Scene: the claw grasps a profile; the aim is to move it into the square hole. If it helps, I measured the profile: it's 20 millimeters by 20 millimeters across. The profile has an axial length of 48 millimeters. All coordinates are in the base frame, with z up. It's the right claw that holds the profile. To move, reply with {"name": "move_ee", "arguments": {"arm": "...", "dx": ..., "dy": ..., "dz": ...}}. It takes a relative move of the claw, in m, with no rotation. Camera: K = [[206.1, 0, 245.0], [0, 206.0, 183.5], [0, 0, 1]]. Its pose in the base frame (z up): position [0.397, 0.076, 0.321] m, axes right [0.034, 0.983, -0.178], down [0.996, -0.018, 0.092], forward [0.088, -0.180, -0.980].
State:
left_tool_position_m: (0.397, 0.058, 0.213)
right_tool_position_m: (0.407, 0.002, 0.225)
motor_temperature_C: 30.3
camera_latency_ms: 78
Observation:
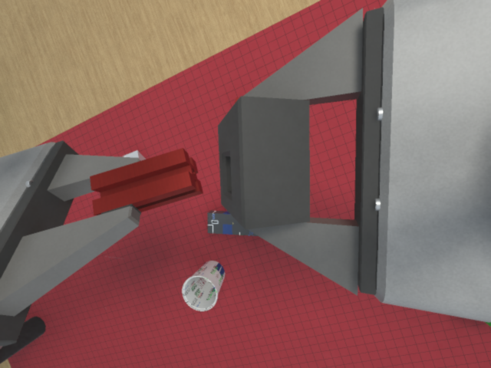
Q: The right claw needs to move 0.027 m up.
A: {"name": "move_ee", "arguments": {"arm": "right", "dx": 0.000, "dy": 0.000, "dz": 0.027}}
